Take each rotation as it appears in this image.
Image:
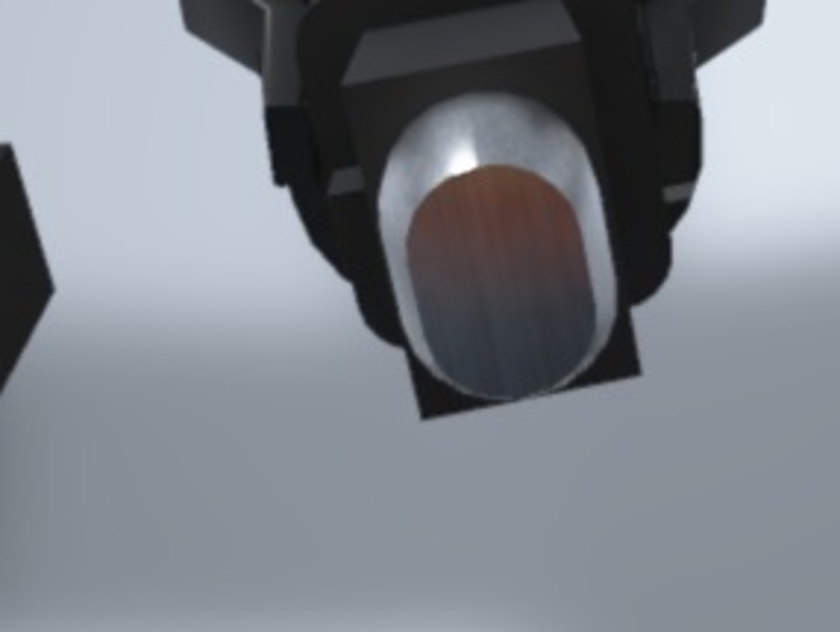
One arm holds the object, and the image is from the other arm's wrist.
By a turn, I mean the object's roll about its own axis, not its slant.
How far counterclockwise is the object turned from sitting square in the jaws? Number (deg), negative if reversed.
+10
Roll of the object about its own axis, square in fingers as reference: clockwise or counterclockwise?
Counterclockwise
